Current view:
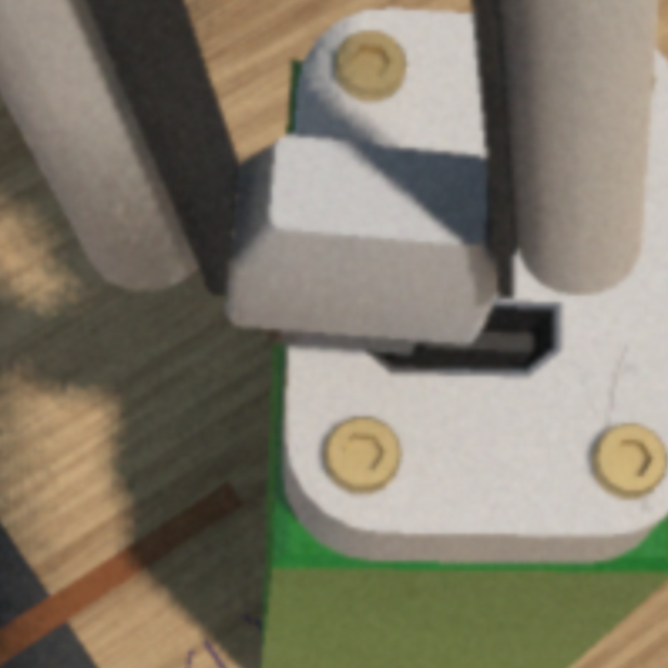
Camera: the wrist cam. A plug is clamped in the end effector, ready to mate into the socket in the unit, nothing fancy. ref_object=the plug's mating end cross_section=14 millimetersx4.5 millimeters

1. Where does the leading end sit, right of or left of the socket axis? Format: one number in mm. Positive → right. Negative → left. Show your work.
Leading end at [345, 320], socket at [459, 337]
Gap along the axis ≈ 1.8 mm
Pushed straight in, it lands at [344, 328]
Its miss has a component of 113.7 px left
Scale that way ≈ 13.4 px/mm
Offset = 113.7 / 13.4 = 8.5 mm
Answer: -8.5
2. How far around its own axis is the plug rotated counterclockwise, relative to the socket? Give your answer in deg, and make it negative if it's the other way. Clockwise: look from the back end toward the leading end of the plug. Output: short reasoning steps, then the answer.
Across its leading end, its midline runs from [249, 313] to [440, 328]
Matched to the socket, that would run from [249, 316] to [440, 324]
So it's rolled about 2° clockwise
Answer: -2
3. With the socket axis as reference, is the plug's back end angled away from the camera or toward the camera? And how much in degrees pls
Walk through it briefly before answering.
If it were straight, the plug would be seen about 18° from end-on
It's seen about 18° from end-on
Its back end leans 18 - 18 = 0°
Answer: 0°
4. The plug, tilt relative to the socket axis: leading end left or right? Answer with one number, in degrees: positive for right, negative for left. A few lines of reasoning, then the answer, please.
Leading end at [345, 320]
20 mm back along its center line: [370, 229]
If it were straight, that would be at [362, 224]
The difference has a component of 8.8 px right
At about 15.71 px/mm, that's 8.8 / 15.71 = 0.6 mm
Its back end leans asin(0.6 / 20) = 2° that way, so its leading end points left
Answer: -2
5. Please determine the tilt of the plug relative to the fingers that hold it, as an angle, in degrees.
13°
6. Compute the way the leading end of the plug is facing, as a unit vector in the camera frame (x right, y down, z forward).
[-0.22, 0.32, 0.92]
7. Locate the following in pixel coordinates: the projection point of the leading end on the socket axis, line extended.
[462, 329]
